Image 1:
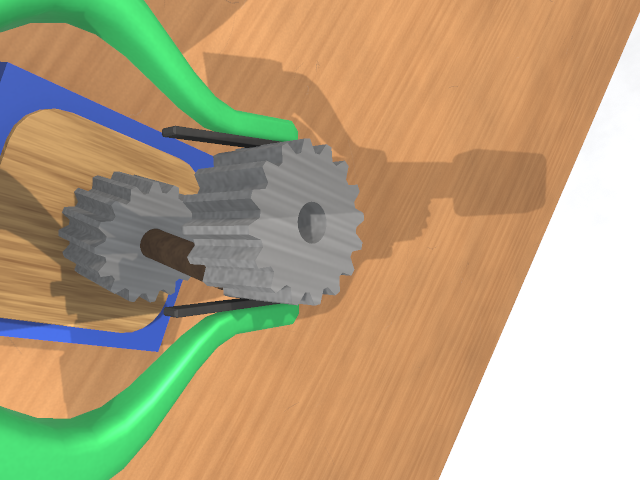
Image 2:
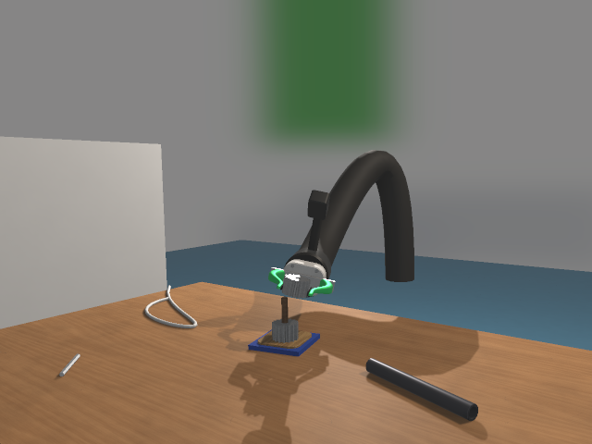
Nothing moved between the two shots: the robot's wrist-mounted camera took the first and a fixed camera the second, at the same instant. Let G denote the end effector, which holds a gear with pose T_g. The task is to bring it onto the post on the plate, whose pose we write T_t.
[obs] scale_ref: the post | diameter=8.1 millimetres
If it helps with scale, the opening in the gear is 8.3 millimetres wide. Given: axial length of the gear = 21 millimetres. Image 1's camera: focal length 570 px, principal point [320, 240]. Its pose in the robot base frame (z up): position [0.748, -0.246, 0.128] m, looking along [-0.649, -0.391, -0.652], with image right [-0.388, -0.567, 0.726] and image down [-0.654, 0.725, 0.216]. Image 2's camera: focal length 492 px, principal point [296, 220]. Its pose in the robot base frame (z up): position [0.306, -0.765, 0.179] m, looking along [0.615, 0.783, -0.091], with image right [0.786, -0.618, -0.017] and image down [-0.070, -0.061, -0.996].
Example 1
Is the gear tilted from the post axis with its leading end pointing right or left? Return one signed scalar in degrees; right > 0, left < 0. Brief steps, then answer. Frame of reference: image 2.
Leading end at [294, 294]
20 mm back along its center line: [297, 278]
If it were straight, that would be at [294, 278]
The difference has a component of 3.3 px right
At about 0.8 px/mm, that's 3.3 / 0.8 = 4.1 mm
Its tail end leans asin(4.1 / 20) = 12° that way, so its leading end points left
Answer: -12
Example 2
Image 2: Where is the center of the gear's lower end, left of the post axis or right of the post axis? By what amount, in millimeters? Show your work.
Leading end at [294, 294], post at [284, 297]
Gap along the axis ≈ 4.0 mm
Pushed straight on, it lands at [294, 297]
Its miss has a component of 10.1 px right
Scale that way ≈ 0.8 px/mm
Offset = 10.1 / 0.8 = 12.6 mm
Answer: Right, 12.6 mm
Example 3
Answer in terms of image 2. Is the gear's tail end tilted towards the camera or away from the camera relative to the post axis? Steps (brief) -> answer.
If it were straight, the gear would be seen about 76° from end-on
It's seen about 75° from end-on
Its tail end leans 76 - 75 = 1° towards the camera, so its leading end points away from the camera
Answer: Towards
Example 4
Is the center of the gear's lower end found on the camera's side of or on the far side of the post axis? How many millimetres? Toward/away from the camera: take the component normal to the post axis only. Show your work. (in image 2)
Image 2: leading end at [294, 294], post at [284, 297]
Image 1: leading end at [243, 223], post at [228, 274]
Let g be the gap along the axis, d the offset away from image 2's camera, and s the offset to the right in image 2
s ≈ 12.6 mm
In image 2 it looks 3.5 mm out along the axis: 0.97 g + 0.24 d = 3.5
In image 1 it looks -1.2 mm out along the axis: 0.67 g - 0.64 d - 0.38 s = -1.2
Solving: g = 4.0 mm, d = -1.5 mm
Answer: Camera's side, 1.5 mm
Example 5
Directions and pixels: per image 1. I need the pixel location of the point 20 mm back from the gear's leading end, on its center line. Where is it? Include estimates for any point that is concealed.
[308, 222]
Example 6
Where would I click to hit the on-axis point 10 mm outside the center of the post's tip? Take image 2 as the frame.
[284, 289]
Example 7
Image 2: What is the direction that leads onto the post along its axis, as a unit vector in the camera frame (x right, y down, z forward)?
[0.02, 1.00, 0.09]
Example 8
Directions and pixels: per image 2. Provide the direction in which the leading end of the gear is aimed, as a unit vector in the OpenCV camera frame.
[-0.19, 0.98, 0.11]
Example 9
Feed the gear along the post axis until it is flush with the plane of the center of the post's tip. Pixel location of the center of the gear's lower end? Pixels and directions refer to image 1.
[232, 220]
